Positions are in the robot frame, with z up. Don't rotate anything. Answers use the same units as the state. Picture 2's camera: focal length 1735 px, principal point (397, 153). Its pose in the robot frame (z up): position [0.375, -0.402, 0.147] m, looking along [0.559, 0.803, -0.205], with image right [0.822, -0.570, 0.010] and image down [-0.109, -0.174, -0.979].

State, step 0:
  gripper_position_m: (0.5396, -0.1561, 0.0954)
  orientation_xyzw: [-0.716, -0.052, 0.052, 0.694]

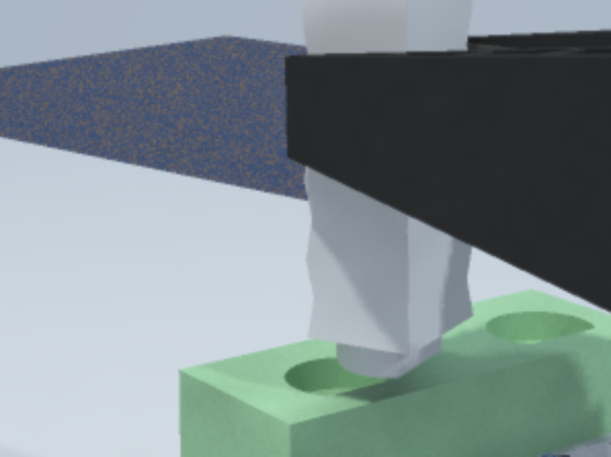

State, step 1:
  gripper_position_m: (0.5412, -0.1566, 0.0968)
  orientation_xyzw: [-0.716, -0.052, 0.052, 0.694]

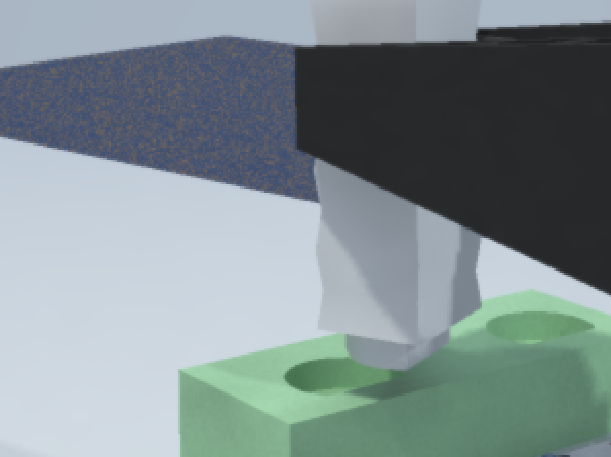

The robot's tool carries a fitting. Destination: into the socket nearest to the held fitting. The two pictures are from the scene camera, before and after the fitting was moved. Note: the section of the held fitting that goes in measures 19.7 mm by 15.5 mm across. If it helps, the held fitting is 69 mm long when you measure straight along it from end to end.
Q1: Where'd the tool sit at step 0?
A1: (0.5396, -0.1561, 0.0954)
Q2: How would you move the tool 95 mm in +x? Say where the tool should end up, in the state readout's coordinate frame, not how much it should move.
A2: (0.6362, -0.1566, 0.0968)
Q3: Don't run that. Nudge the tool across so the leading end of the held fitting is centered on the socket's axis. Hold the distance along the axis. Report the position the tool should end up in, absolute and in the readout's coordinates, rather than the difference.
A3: (0.5366, -0.1453, 0.0968)
